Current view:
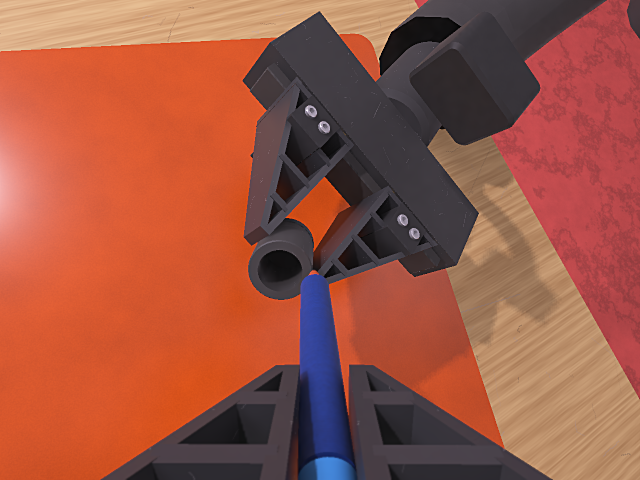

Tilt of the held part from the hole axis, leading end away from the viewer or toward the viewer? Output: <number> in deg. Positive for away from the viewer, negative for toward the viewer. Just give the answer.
+1
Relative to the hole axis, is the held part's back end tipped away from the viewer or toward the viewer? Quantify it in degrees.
1 degree toward
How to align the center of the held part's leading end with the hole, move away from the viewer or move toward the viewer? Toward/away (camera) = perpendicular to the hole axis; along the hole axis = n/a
away
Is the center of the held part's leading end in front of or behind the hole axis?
in front
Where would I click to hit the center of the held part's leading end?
(313, 270)
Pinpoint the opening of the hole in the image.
(280, 271)
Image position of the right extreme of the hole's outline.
(302, 274)
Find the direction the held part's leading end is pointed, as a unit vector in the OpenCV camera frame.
[-0.02, -0.29, 0.96]
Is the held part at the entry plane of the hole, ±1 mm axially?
yes
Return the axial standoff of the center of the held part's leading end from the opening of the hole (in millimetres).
0.2
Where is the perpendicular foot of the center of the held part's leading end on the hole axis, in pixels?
(280, 271)
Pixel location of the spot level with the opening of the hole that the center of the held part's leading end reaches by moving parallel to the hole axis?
(313, 269)
